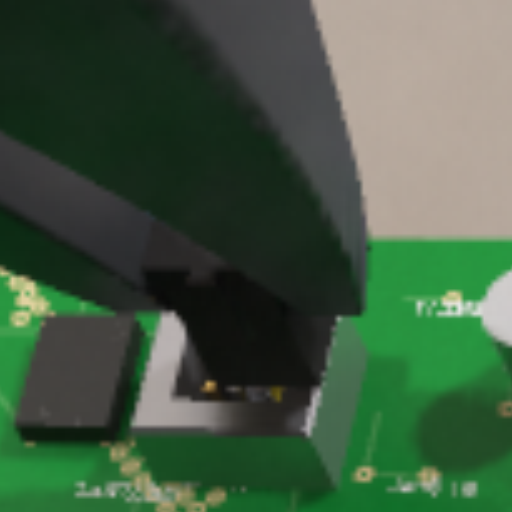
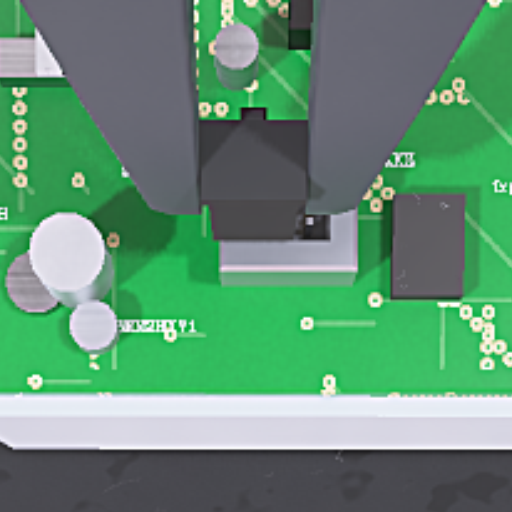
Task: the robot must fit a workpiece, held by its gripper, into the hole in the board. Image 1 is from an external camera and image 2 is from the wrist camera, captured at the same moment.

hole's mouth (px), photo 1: (233, 364)
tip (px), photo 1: (277, 354)
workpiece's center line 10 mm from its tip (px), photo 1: (236, 276)
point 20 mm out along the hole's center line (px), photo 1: (150, 207)
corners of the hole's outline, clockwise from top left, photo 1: (188, 327), (297, 328), (279, 402), (170, 399)
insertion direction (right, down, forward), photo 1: [0.44, 0.68, 0.59]
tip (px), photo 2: (253, 209)
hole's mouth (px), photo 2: (288, 207)
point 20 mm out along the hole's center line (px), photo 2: (294, 142)
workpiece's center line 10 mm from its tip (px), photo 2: (253, 179)
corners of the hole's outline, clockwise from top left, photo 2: (246, 173), (330, 173), (330, 241), (246, 241)
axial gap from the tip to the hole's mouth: 1 mm
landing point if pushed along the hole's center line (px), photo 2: (253, 211)
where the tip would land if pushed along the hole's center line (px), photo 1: (280, 360)
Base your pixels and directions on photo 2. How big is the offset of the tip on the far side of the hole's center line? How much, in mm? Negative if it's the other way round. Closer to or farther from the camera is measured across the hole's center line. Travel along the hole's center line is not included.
-1
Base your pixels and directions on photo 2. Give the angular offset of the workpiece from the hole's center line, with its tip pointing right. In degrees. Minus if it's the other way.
0
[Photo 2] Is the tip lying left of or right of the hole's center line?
left
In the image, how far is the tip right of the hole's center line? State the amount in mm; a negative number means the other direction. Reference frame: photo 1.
3
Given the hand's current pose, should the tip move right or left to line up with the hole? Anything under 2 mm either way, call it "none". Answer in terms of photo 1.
left
